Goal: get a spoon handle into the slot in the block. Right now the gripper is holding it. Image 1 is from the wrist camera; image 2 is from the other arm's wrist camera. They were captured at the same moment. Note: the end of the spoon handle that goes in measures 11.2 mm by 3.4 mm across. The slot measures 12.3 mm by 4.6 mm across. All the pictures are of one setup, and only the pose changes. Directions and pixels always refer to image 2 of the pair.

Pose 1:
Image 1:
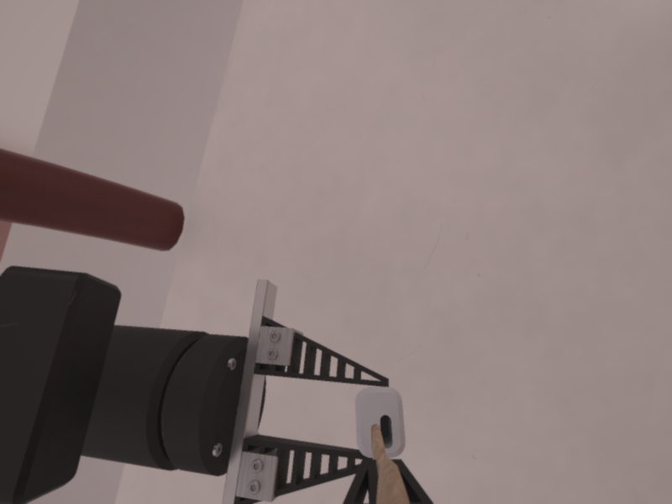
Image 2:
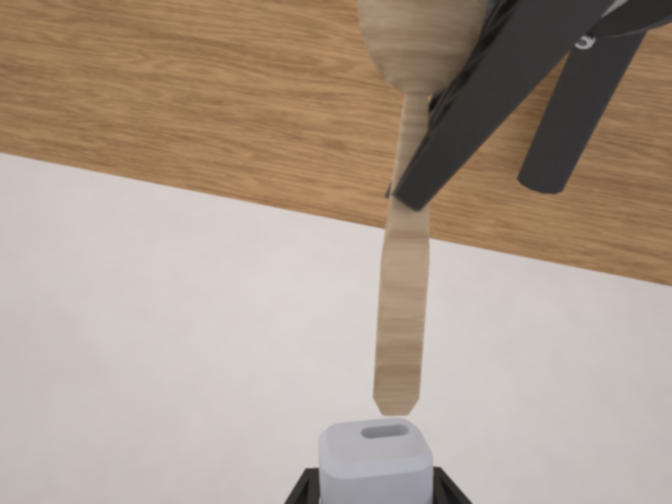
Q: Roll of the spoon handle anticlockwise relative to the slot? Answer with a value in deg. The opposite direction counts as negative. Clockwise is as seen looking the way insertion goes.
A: 0

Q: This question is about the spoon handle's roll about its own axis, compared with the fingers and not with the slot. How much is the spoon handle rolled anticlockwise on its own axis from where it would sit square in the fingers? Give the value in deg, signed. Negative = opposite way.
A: 0

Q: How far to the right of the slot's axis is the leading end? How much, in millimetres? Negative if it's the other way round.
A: 2.4

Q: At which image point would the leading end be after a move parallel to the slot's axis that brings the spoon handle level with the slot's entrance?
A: [395, 441]

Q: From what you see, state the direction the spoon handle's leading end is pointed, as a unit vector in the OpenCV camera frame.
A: [-0.04, 0.99, 0.13]

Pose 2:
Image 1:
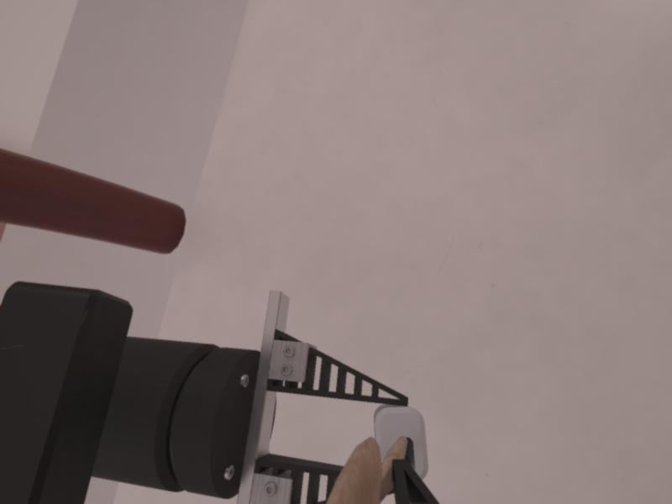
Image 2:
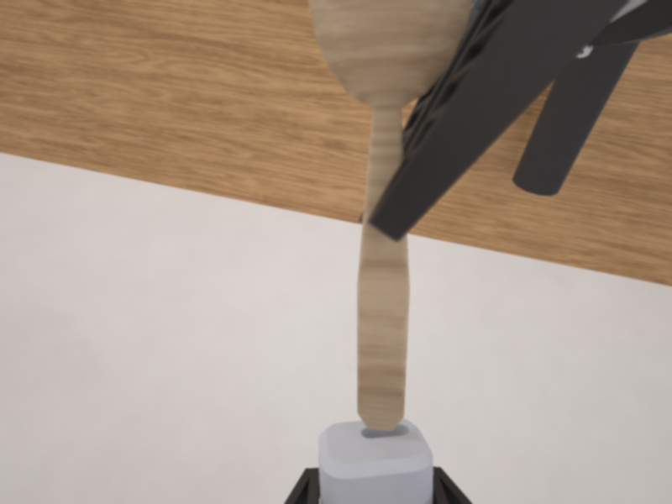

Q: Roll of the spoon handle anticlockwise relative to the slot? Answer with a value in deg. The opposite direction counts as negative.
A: -15

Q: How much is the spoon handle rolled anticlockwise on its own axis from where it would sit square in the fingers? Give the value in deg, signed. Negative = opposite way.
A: -15

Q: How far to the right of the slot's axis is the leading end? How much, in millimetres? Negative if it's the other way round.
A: -1.2

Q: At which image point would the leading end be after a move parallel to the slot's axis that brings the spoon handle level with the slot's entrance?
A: [380, 438]

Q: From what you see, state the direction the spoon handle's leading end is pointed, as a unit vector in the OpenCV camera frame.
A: [0.02, 0.95, 0.32]

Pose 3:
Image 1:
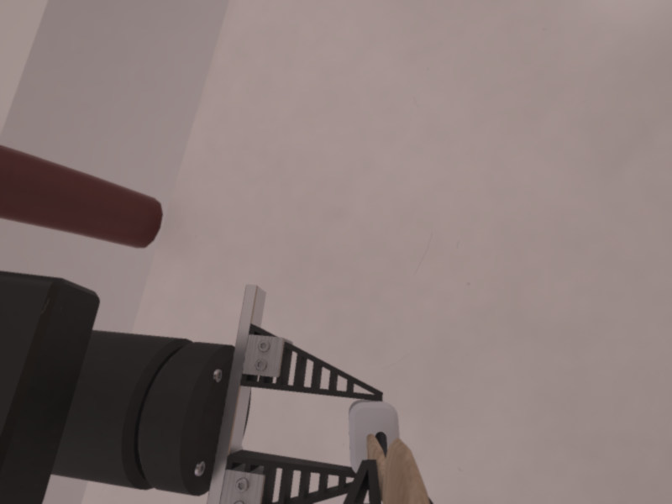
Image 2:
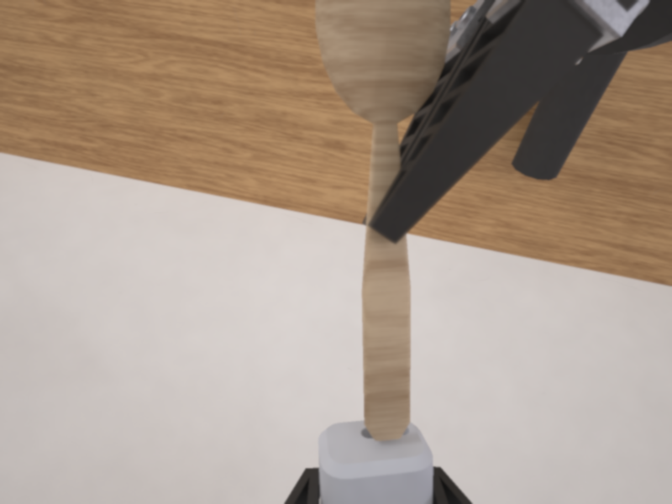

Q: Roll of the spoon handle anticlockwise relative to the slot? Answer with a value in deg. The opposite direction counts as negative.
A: 0

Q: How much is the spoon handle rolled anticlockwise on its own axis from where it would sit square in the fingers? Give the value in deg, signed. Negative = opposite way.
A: 0

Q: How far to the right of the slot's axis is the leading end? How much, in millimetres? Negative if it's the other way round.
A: 0.5

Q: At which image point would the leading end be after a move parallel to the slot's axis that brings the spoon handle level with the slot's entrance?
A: [387, 441]

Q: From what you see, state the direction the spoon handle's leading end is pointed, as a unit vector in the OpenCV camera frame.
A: [0.03, 0.99, 0.16]

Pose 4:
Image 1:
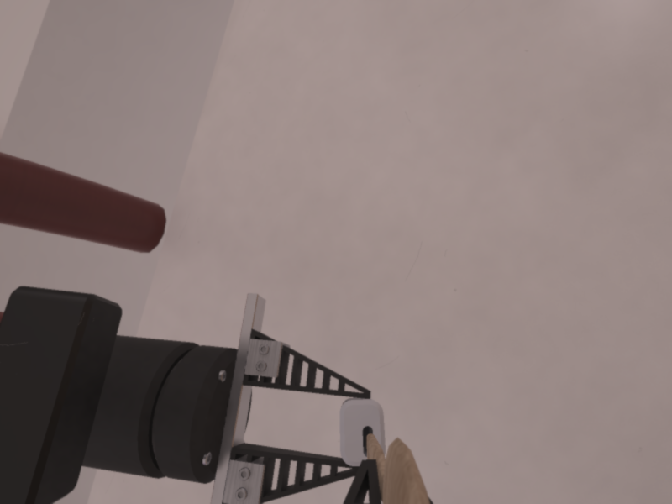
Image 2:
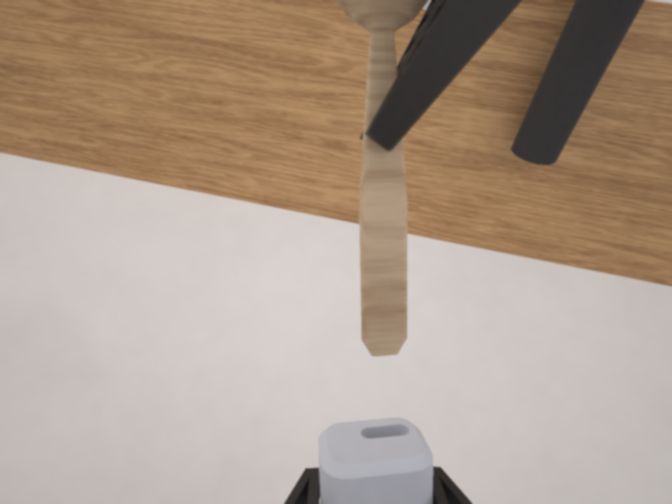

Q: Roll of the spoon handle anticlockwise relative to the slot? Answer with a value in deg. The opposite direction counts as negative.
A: 0

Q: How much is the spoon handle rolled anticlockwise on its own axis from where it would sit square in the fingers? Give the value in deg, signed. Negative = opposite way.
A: 0

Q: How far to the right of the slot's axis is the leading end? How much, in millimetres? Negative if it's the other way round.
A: 0.0

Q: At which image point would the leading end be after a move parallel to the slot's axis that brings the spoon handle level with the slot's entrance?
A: [385, 431]

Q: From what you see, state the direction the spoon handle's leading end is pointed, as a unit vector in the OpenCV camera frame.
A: [0.03, 0.99, 0.16]

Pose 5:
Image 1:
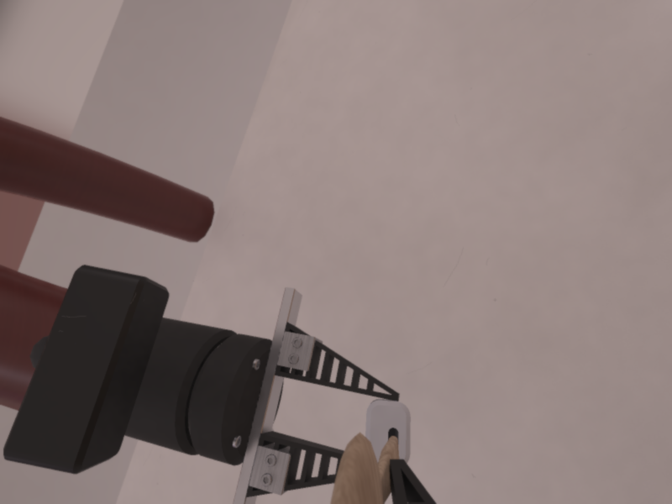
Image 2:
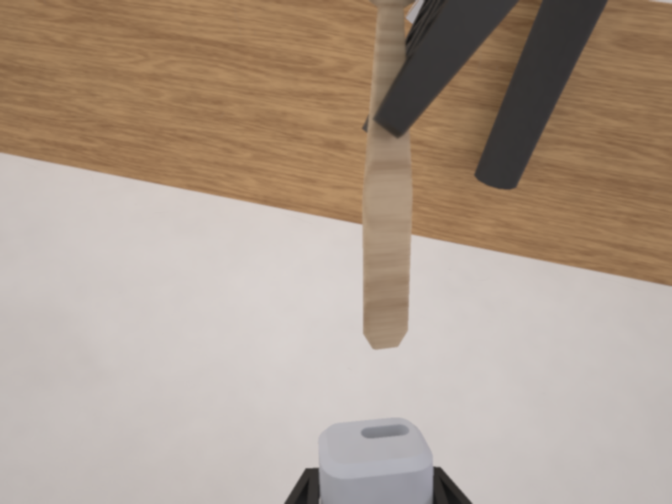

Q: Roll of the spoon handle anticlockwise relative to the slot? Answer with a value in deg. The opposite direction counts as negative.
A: 5

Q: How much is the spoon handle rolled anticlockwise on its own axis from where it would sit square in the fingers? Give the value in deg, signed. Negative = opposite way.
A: 0

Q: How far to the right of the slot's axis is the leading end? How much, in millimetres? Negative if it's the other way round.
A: 0.2

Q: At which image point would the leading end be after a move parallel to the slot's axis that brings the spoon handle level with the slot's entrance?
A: [385, 431]

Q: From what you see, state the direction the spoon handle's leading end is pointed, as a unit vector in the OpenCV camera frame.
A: [0.02, 0.97, 0.25]
